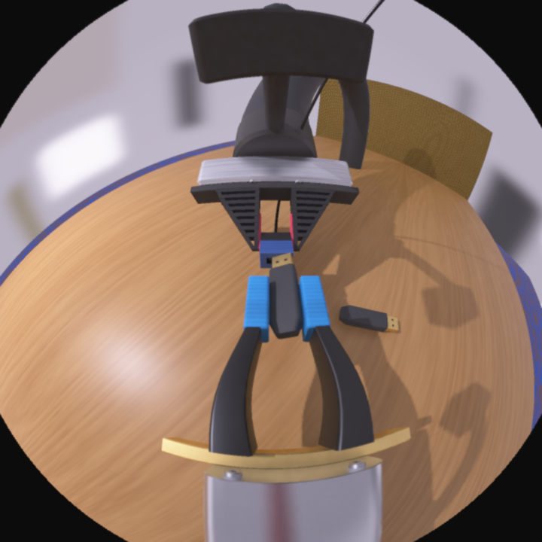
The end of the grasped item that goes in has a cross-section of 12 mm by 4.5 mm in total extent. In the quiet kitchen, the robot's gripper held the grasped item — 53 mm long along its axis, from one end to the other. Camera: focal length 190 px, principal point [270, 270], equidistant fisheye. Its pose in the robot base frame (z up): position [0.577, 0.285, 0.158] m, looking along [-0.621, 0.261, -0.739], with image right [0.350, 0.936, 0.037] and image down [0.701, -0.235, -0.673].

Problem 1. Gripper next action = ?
Turn the grasped item 20 degrees clockwise, as seen from its rear end. Move the grasped item 3.8 mm left and 3.1 mm away from the camera. Then slide it straight in.

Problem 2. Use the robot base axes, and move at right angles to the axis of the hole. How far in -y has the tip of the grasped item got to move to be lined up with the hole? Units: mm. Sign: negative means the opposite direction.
+3.3

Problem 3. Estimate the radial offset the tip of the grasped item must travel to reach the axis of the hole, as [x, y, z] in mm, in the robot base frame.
[-1.0, -3.3, -3.5]

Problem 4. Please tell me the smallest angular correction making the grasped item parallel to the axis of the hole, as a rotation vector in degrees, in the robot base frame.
[0, 0, 0]

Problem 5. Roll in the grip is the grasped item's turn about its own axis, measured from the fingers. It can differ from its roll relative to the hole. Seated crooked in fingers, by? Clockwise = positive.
-20°

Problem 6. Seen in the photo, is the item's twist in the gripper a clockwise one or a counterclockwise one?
It's a counterclockwise twist.

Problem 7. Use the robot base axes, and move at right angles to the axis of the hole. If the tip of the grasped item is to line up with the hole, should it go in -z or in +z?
-z

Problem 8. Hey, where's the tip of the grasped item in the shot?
[282, 257]

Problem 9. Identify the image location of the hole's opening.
[276, 260]

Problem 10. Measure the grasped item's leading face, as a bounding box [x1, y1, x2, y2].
[271, 252, 292, 262]

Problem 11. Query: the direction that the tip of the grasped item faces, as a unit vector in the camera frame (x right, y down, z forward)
[0.00, -0.69, 0.72]

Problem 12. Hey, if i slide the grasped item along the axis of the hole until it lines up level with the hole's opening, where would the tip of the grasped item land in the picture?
[282, 256]
